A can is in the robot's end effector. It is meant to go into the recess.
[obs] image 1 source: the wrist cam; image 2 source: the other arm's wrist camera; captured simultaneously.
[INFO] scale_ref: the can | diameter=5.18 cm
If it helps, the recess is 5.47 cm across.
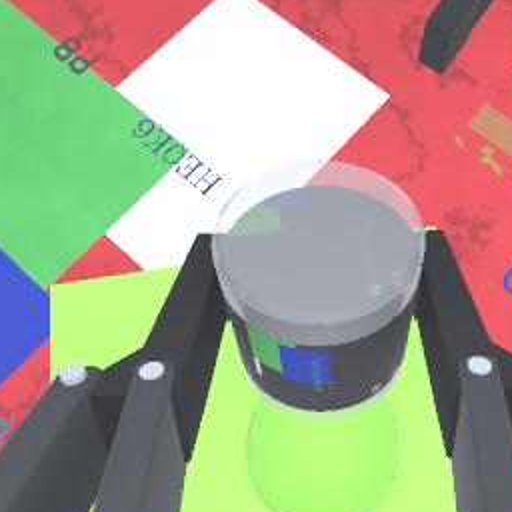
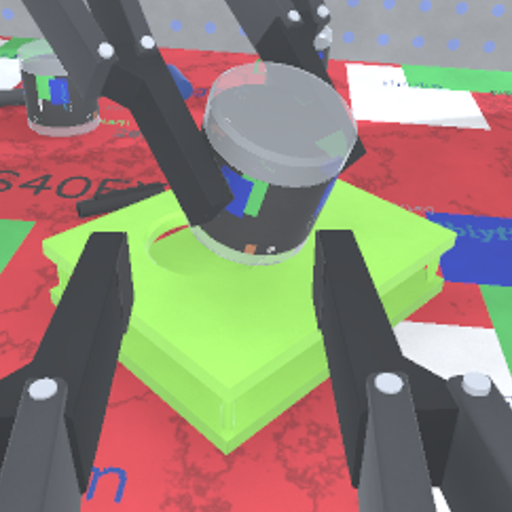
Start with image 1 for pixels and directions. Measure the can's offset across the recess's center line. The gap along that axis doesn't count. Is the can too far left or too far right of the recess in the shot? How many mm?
Right, 1 mm
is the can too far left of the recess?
no
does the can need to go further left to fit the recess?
yes
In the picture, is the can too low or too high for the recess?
It's too high in the picture.
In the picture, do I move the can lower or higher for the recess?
Move it lower in the picture.
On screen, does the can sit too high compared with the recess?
Yes
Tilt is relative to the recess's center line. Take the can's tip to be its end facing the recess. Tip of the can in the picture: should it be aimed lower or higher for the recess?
higher
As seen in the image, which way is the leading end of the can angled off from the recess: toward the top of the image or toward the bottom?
bottom
